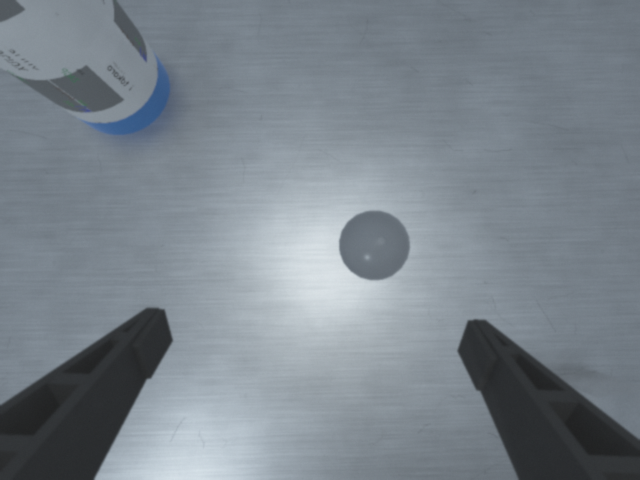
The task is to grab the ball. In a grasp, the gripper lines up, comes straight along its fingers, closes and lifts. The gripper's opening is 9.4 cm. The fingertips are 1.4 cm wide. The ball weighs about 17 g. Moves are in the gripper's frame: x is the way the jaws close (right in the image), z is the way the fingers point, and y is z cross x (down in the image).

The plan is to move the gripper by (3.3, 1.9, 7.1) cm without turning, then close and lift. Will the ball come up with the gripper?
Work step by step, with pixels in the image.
Open fingertips: (293, 260) and (461, 266)
Their height above the table: 1.2 cm
Way in: clear.
The fingers overlap it by 1.8 cm from their tips.
Width at the pads: 3.6 cm
Once gripped, the pads press on it about 10° from head-on.
Weight: about 17 g
Center of mass: (373, 245)
The pads can hold that.
Answer: Yes.
